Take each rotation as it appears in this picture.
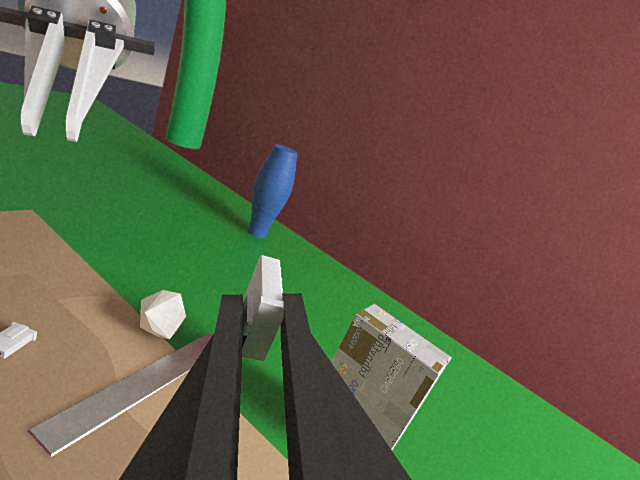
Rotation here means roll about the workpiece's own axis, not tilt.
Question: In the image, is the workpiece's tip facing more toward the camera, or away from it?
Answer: Away
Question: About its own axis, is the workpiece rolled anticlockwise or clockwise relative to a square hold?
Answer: Clockwise
